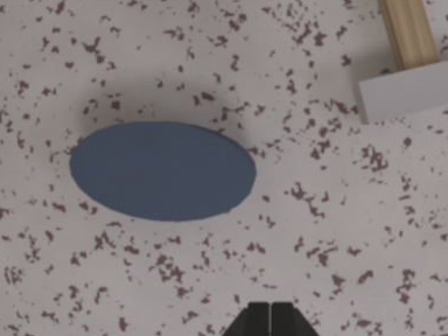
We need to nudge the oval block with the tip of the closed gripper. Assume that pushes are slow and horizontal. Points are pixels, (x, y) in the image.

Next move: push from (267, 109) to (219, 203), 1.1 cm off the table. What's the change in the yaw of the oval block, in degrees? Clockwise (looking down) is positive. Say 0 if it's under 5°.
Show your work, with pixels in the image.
In the image, it goes mostly down.
The center of mass is at (165, 168).
The push's line passes right of the center of mass.
Pushing down, right of the center of mass, turns it clockwise.
Answer: 39
